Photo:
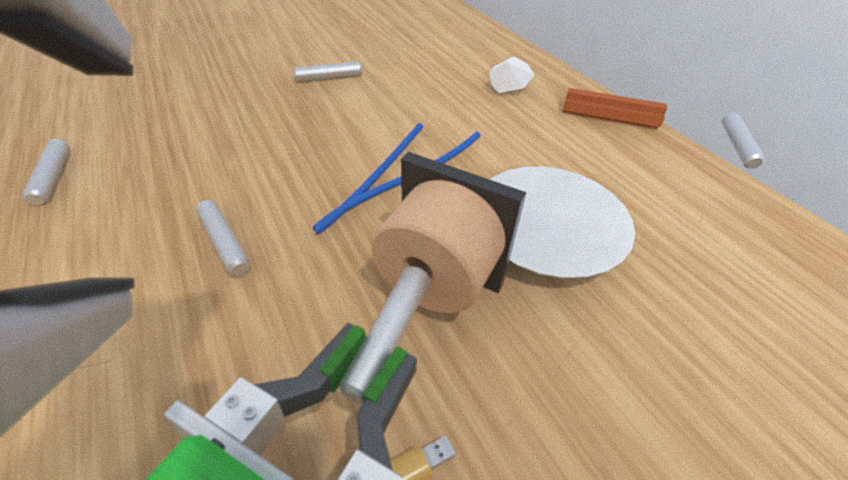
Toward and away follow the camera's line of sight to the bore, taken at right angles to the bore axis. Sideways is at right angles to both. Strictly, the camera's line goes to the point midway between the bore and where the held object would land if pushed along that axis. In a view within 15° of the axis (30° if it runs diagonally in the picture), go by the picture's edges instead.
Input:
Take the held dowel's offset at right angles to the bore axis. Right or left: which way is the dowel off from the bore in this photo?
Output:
It's off to the right.

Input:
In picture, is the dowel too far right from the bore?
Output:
Yes

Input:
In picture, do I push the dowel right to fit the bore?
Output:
No

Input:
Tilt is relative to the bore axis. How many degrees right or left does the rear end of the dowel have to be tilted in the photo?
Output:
6° left.

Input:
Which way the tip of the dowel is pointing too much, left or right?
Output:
It points too much to the left.

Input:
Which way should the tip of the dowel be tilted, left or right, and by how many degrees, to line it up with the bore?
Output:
Right, 6 degrees

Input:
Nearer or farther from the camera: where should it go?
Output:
farther
